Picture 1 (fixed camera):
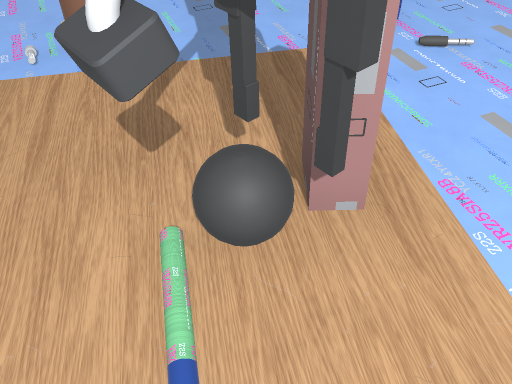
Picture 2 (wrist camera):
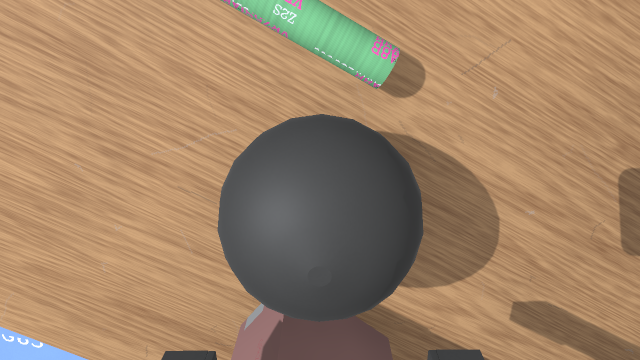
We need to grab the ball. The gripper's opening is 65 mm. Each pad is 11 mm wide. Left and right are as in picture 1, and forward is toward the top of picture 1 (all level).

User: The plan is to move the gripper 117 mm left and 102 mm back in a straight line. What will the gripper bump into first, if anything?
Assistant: Nothing
